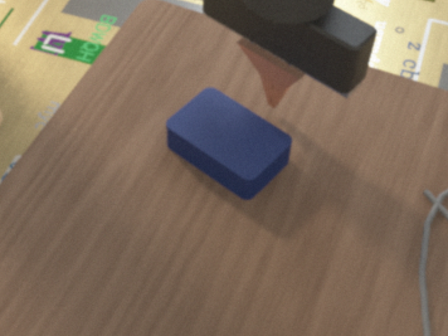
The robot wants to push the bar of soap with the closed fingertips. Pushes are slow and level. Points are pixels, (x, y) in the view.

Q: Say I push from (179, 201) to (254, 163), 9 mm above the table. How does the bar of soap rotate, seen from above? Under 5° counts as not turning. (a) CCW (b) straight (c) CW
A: a
